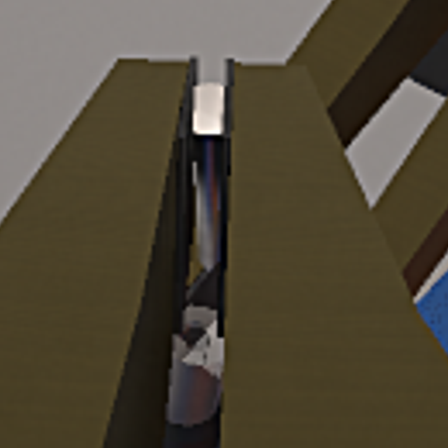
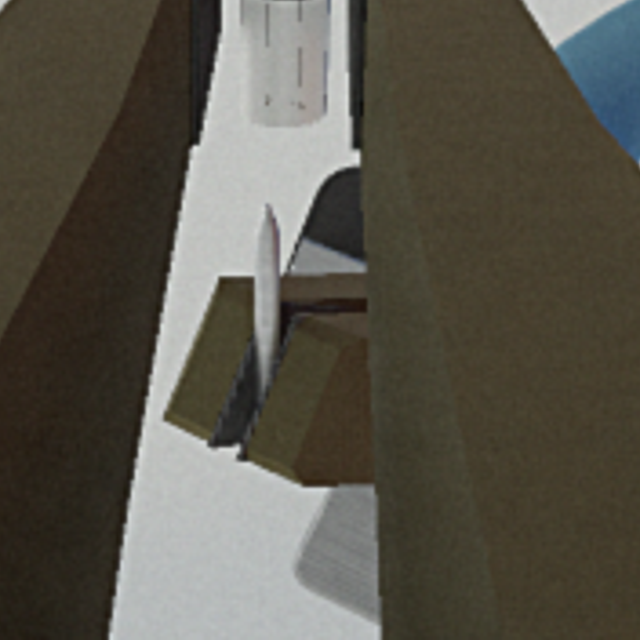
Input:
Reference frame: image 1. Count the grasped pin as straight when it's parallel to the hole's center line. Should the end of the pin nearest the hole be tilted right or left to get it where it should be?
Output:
left

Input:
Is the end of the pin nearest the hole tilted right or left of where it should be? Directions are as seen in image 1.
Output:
right

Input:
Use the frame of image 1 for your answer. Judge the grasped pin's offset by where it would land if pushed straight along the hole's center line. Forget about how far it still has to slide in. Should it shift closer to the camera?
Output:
Yes

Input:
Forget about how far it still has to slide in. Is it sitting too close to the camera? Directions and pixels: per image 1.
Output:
No

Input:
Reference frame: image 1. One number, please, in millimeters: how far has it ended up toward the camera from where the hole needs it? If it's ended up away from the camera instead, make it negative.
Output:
-2.2 mm

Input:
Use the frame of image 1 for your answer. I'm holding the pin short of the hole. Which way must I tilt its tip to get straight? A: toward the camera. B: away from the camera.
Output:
A

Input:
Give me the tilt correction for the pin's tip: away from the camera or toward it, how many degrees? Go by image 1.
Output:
Toward the camera, 14°
